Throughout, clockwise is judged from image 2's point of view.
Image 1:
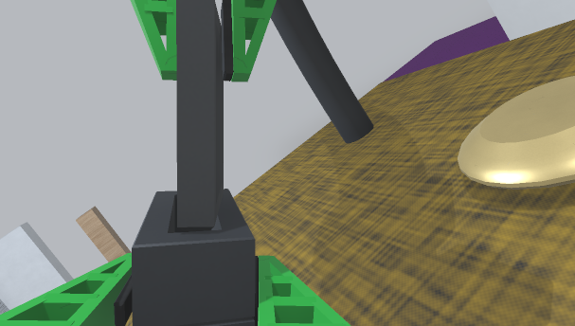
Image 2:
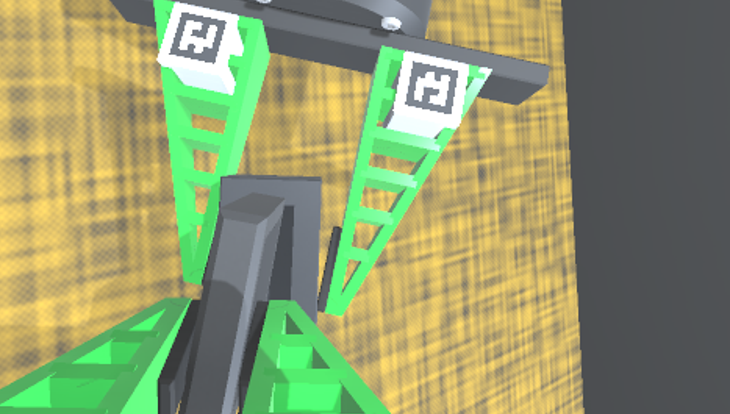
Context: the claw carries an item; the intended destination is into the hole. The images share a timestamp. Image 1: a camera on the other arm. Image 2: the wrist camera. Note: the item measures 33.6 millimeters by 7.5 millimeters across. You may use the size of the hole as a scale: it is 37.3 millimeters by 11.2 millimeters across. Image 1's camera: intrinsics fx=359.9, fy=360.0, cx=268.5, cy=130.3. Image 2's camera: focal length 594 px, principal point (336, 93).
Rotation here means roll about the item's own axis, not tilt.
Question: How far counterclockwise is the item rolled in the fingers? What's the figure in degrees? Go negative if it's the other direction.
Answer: -8
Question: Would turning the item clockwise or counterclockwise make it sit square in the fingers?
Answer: Counterclockwise
